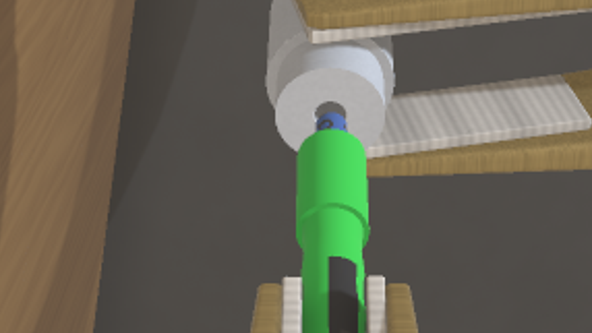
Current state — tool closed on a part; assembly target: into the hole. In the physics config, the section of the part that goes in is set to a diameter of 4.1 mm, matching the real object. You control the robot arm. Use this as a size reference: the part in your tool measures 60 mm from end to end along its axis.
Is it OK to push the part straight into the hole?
Not yet. Shift the part 6 mm away from the viewer. Then slide it straight in.
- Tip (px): (331, 125)
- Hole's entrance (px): (330, 115)
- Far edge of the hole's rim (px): (330, 128)
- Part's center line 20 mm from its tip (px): (332, 215)
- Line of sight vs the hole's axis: 32°
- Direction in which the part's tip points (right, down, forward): [0.00, -0.59, 0.81]
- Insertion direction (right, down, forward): [0.01, -0.59, 0.81]
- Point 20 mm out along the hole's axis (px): (330, 199)
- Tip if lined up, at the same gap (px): (330, 161)
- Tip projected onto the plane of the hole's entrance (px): (331, 79)
